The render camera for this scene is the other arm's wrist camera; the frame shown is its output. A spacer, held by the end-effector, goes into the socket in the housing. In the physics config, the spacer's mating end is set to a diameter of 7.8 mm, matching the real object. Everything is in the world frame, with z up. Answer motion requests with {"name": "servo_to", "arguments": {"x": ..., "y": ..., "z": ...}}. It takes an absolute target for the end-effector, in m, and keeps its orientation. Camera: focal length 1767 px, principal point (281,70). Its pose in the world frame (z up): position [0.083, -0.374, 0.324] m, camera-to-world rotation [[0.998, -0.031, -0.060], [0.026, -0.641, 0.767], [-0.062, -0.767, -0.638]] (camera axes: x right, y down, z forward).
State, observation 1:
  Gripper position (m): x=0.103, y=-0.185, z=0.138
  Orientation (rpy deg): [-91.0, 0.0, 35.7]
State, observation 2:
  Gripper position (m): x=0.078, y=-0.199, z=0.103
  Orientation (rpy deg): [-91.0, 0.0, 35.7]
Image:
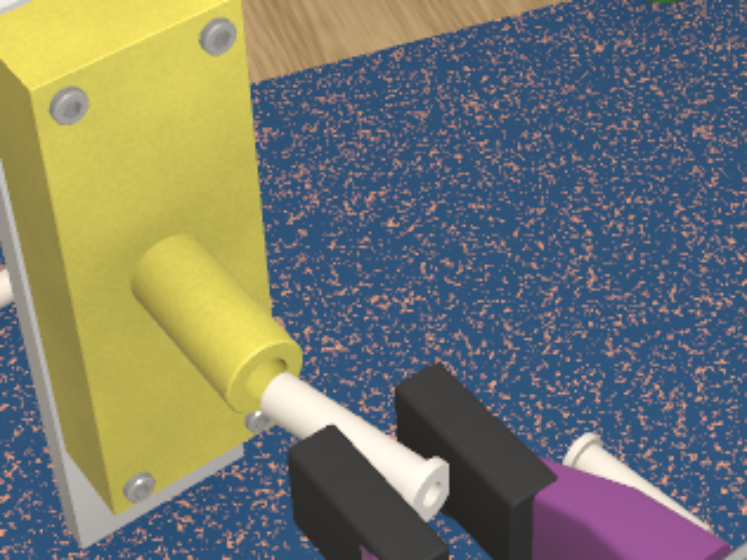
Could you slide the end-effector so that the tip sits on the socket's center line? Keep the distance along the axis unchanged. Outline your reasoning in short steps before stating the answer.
Now at x=0.078, y=-0.199, z=0.103
Move by x=0.000, y=0.000, z=0.001
x: 0.078 + 0.000 = 0.078
y: -0.199 + 0.000 = -0.199
z: 0.103 + 0.001 = 0.104
=> {"name": "servo_to", "arguments": {"x": 0.078, "y": -0.199, "z": 0.104}}
